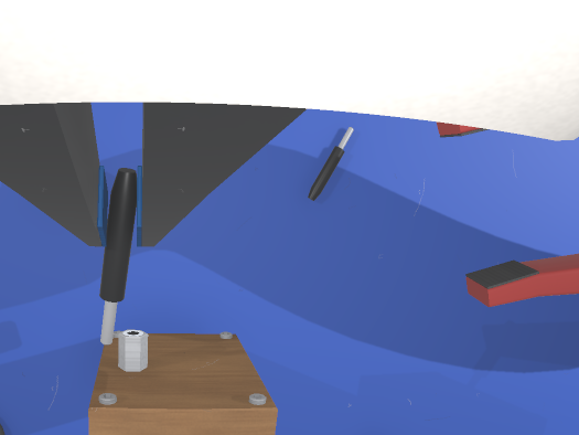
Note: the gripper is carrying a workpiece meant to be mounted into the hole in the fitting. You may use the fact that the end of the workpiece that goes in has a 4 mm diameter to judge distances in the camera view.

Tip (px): (106, 342)
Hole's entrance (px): (133, 333)
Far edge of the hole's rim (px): (133, 331)
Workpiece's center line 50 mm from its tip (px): (123, 200)
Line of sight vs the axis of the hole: 73°
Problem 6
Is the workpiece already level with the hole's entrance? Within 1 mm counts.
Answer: Yes
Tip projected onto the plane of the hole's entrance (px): (106, 344)
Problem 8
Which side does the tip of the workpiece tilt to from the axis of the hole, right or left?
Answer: Left
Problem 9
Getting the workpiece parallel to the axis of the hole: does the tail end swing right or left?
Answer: Left
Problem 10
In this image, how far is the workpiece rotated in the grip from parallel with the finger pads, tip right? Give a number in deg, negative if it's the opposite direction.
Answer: -7
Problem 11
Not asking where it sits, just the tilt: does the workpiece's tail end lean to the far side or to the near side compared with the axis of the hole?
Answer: Near side
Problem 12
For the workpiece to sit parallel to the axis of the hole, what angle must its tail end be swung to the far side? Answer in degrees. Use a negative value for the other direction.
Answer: +16
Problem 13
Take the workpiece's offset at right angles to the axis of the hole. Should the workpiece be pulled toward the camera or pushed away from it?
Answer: pushed
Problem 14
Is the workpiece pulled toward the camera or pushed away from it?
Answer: pulled
